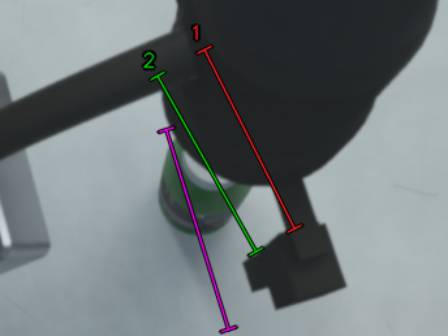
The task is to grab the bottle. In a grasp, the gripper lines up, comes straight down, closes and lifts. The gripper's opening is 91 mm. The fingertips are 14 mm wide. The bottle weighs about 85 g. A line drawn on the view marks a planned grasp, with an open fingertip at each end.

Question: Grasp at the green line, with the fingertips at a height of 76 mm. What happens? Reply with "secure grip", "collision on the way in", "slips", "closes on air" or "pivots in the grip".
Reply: secure grip
